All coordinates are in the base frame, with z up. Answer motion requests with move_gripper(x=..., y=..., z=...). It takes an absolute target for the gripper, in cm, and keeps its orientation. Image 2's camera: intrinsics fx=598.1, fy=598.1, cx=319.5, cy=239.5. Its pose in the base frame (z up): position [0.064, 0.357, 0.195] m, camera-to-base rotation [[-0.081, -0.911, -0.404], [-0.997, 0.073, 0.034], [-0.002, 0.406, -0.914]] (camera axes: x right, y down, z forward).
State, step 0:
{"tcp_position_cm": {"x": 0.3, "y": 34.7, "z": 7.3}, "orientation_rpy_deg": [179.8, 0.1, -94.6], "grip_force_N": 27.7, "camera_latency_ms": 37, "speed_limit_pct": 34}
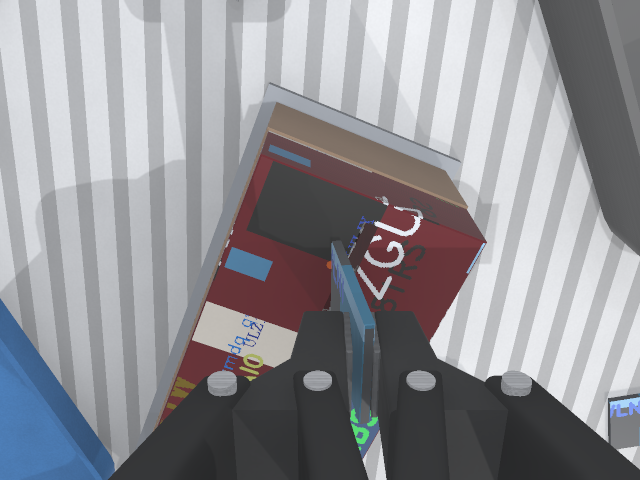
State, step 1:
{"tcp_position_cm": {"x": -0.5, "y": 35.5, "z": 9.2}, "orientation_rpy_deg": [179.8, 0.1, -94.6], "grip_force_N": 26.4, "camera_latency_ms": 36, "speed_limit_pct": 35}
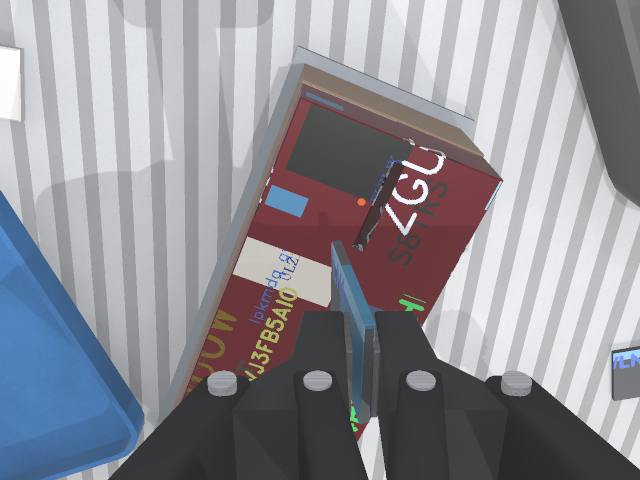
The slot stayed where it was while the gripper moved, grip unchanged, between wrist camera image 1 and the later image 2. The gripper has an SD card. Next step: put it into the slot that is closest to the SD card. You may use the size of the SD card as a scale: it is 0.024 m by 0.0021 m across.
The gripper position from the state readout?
{"x": -0.5, "y": 35.5, "z": 9.2}

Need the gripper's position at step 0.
{"x": 0.3, "y": 34.7, "z": 7.3}

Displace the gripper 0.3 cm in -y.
move_gripper(x=-0.5, y=35.2, z=9.2)
